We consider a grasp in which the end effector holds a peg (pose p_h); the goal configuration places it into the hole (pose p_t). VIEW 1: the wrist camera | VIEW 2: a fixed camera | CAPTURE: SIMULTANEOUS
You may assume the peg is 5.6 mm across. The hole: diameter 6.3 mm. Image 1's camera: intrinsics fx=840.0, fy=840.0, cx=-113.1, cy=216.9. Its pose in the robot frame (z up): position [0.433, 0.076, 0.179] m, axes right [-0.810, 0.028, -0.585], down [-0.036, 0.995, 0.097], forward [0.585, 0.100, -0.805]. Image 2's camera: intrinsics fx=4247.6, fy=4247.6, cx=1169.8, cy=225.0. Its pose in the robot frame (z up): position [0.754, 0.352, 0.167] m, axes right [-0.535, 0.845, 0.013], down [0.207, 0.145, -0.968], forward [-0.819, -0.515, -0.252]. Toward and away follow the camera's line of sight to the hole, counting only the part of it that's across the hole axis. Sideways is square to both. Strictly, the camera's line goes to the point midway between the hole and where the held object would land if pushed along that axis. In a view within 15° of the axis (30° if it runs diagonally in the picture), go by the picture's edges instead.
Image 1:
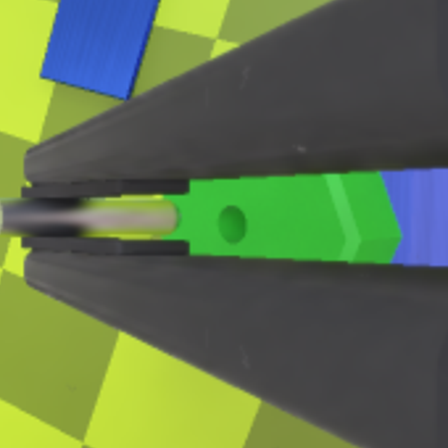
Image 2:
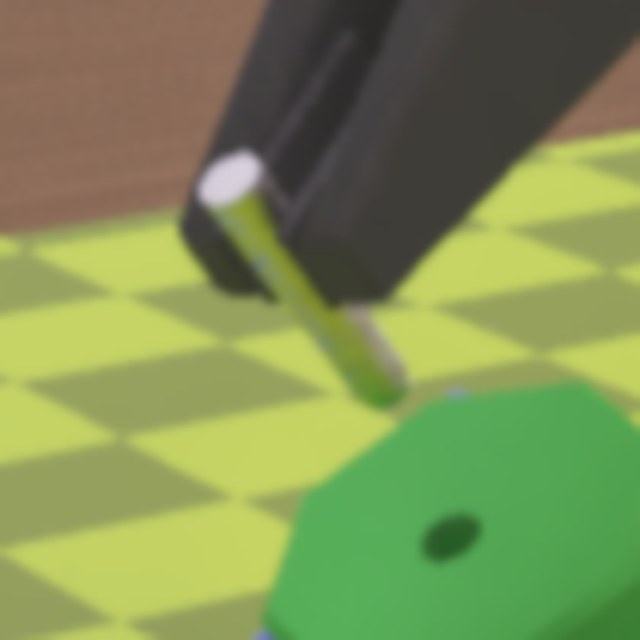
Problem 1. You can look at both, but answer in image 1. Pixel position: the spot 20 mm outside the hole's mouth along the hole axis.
(131, 233)

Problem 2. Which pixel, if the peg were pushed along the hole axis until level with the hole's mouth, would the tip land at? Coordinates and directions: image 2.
(453, 504)

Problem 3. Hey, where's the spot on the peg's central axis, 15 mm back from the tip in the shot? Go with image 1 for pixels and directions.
(90, 217)

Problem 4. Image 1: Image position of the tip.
(177, 217)

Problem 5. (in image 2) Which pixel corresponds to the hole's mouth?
(450, 538)

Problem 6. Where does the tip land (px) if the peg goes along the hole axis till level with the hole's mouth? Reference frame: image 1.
(250, 211)

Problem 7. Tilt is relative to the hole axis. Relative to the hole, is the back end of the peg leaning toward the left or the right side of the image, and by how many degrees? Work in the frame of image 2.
Toward the left side, 6 degrees

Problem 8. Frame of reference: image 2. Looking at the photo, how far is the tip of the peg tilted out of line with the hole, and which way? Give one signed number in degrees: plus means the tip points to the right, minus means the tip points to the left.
6°

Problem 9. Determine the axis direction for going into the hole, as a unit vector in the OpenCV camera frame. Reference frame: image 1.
[0.92, -0.06, 0.38]

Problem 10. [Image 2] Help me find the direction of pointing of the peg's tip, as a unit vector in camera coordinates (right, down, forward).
[0.35, 0.66, 0.66]

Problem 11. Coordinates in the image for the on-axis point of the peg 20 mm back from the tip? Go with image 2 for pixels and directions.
(287, 257)

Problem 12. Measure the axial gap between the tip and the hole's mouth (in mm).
14.6

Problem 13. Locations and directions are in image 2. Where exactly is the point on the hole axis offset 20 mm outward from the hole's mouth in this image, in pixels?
(366, 392)

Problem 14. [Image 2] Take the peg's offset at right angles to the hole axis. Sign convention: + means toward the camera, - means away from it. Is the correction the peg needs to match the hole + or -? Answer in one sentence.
The correction is +.

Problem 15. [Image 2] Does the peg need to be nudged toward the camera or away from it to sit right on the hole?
Toward it

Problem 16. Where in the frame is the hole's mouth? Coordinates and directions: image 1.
(232, 224)

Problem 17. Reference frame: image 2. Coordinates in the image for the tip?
(393, 399)

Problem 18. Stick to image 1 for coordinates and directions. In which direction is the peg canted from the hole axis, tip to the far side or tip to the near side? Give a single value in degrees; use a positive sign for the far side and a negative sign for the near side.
-4

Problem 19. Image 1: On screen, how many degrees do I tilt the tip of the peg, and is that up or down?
4°, up

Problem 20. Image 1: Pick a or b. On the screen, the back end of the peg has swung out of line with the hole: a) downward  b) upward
b
